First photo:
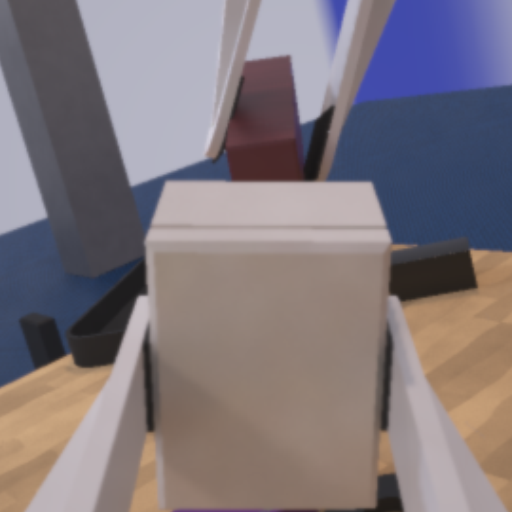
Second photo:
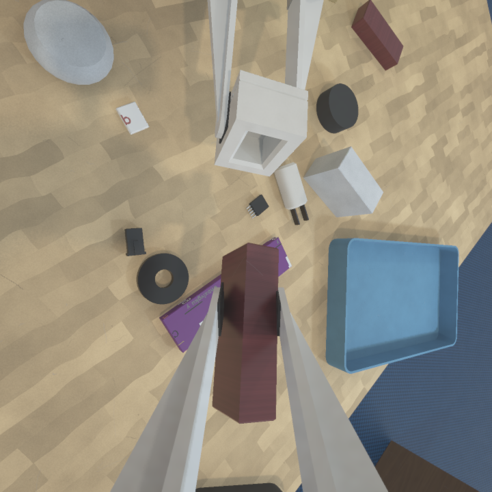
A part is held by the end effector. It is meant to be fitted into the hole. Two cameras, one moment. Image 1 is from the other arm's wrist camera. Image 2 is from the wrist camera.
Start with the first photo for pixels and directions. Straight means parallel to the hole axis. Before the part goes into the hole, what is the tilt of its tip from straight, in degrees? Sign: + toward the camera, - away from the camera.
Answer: -5°

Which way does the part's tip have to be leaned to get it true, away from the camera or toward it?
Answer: Toward
